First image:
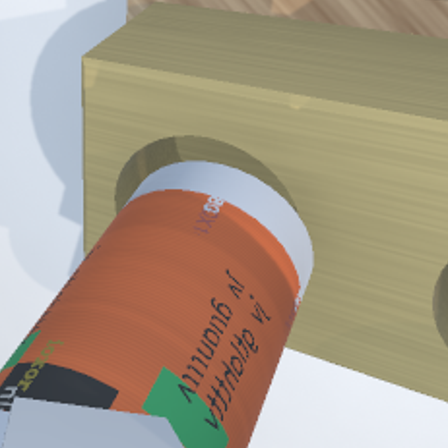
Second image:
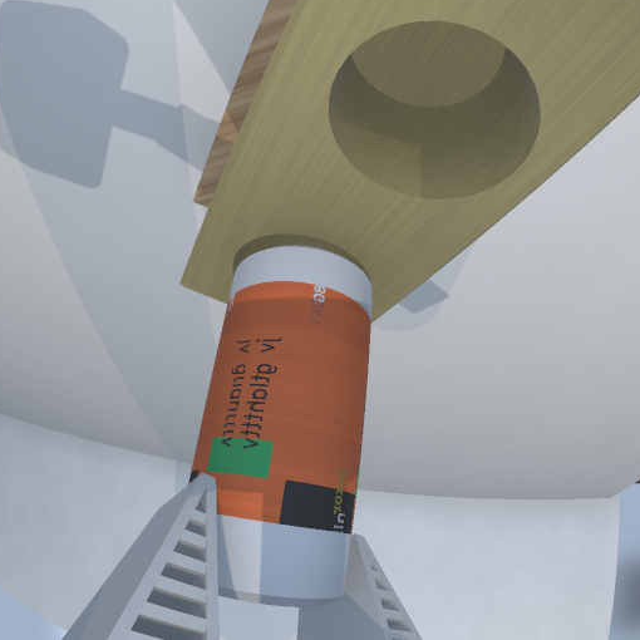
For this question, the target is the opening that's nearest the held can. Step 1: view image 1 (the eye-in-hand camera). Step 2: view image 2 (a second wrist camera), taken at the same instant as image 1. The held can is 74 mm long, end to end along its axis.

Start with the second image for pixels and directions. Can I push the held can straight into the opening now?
Not yet. Tilt the held can's tail end 4° to the left and 2° toward the viewer, pivoting on its leading end. Move the held can 4.3 mm away from the viewer. Then slide it straight in.
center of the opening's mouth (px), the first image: (202, 221)
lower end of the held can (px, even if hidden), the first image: (219, 233)
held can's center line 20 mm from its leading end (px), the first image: (180, 304)
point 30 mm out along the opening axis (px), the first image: (142, 318)
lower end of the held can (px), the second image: (303, 281)
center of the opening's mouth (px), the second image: (300, 281)
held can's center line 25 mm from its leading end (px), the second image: (290, 374)
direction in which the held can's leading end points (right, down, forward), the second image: [0.16, -0.86, 0.48]
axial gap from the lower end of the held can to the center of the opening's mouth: 2.8 mm
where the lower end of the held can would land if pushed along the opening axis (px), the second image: (305, 273)
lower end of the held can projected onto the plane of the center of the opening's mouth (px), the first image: (224, 225)
